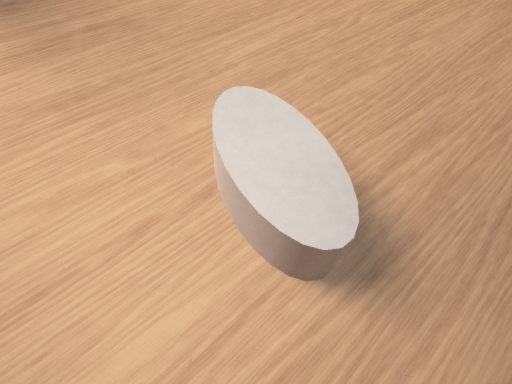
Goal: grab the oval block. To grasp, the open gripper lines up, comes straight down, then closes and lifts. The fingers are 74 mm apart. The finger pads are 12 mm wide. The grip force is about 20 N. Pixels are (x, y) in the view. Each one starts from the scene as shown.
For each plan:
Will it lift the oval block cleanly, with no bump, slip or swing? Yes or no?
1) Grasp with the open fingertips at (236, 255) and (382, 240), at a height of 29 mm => No
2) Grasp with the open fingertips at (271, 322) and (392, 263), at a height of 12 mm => No
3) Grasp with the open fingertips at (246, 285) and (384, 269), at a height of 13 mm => No
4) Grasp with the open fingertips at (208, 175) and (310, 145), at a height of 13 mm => Yes
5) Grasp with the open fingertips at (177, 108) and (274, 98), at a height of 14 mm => No
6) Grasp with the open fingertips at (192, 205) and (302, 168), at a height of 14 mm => No
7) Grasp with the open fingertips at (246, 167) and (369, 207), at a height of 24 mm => No
